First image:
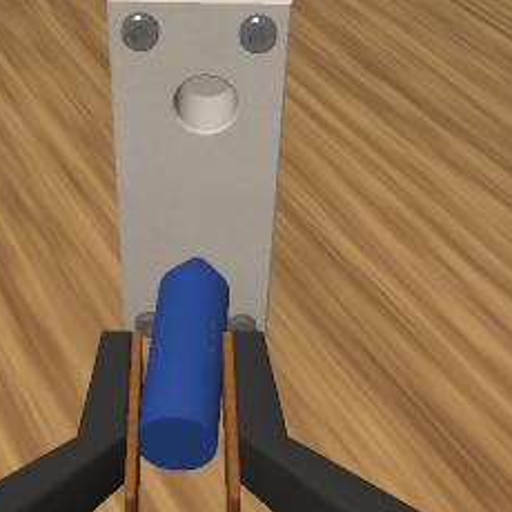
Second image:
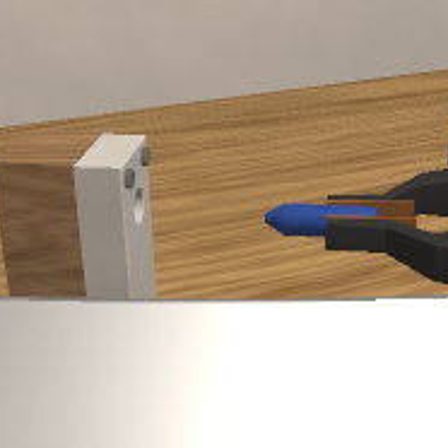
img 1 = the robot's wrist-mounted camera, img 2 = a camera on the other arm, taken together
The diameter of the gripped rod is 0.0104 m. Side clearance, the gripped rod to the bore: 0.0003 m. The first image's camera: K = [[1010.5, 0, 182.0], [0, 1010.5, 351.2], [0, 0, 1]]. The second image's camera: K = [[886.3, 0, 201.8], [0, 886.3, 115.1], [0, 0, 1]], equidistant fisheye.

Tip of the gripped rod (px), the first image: (197, 264)
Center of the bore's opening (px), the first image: (205, 105)
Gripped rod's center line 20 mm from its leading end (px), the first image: (186, 357)
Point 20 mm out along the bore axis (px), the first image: (202, 169)
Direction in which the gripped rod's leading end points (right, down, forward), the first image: [0.08, -0.70, 0.71]
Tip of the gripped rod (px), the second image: (265, 218)
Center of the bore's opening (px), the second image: (139, 205)
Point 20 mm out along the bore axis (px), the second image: (199, 208)
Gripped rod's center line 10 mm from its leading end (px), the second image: (296, 219)
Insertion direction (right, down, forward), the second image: [-0.98, -0.02, 0.20]
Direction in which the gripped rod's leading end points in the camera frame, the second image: [-0.97, -0.03, 0.24]
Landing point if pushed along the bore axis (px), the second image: (139, 212)
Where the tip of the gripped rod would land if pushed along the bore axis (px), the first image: (204, 117)
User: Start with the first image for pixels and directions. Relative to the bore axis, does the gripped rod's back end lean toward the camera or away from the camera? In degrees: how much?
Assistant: 0°
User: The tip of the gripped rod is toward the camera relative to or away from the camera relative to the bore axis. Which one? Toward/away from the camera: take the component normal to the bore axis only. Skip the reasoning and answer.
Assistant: Away
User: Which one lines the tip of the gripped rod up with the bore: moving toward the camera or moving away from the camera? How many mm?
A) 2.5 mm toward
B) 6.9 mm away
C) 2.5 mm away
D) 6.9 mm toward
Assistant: A
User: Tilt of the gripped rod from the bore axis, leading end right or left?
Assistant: Right
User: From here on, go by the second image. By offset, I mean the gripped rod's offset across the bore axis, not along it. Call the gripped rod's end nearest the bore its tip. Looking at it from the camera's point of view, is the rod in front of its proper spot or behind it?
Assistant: behind
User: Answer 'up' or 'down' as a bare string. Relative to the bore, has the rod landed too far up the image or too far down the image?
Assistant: down
